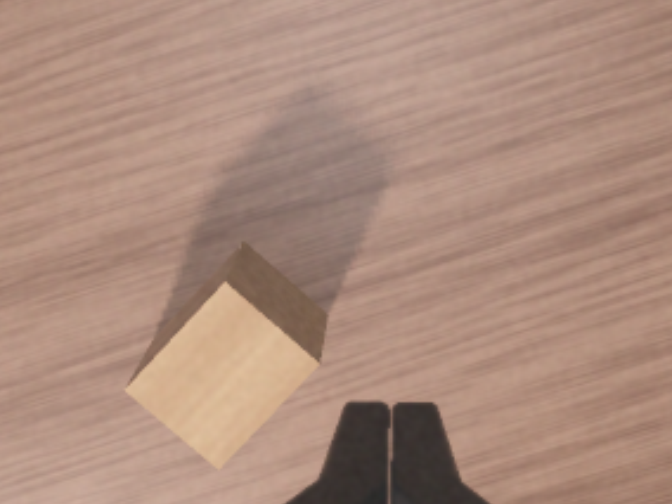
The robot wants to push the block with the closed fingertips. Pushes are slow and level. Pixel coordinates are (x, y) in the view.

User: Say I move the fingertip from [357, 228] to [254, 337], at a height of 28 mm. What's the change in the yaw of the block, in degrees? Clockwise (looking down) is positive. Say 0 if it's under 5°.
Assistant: 0
